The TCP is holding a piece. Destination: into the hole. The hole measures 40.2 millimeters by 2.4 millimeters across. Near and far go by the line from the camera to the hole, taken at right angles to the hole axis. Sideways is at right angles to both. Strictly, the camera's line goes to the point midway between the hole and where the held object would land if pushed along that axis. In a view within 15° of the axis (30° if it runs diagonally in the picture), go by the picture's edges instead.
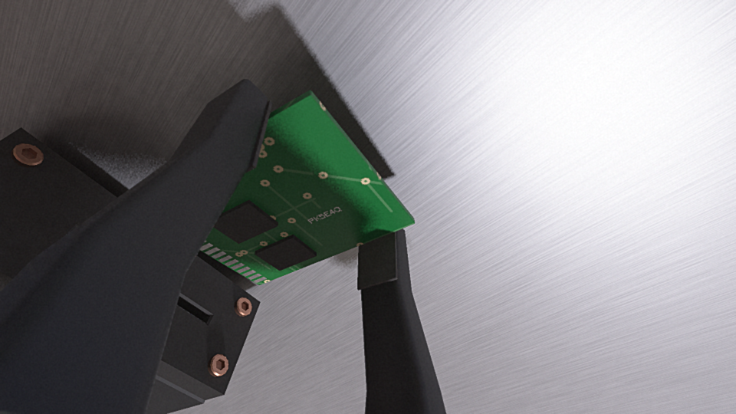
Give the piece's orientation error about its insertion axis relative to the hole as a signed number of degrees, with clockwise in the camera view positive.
-13°
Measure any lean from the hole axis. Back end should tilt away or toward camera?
toward
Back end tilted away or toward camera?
away
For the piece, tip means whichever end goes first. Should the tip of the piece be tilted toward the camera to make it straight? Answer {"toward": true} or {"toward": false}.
{"toward": false}
